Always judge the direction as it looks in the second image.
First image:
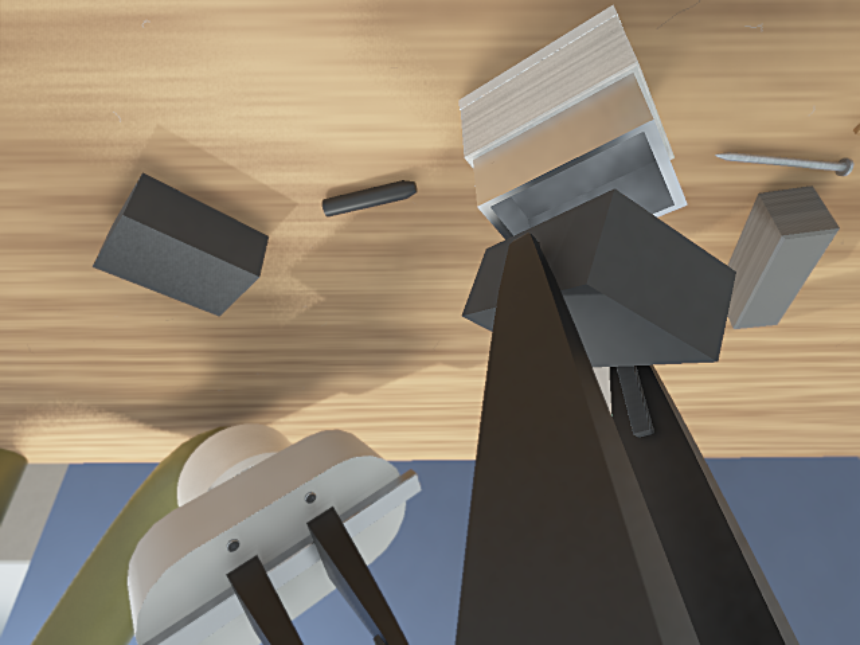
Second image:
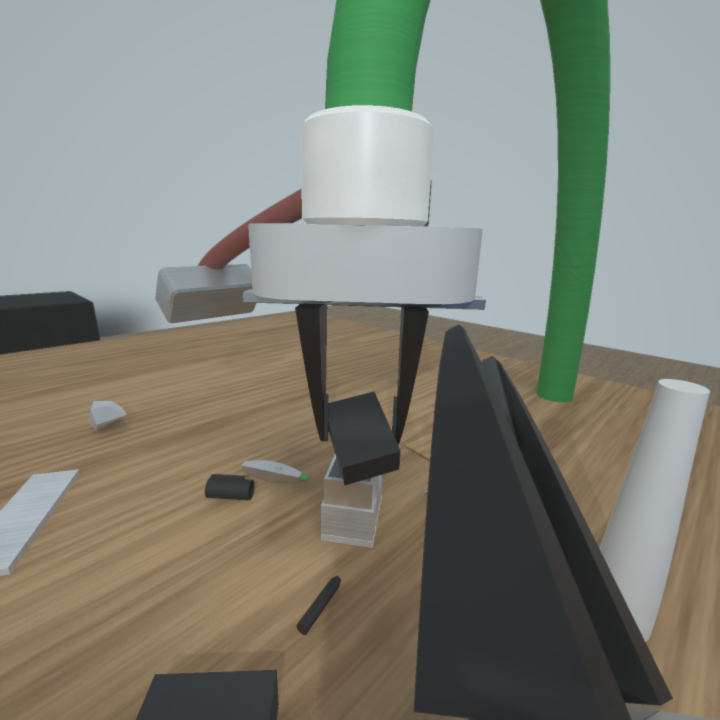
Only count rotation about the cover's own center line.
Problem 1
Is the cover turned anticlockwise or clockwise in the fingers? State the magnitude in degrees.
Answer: anticlockwise, 20°
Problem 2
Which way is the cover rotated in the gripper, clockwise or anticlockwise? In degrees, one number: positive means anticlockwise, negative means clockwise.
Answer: 20
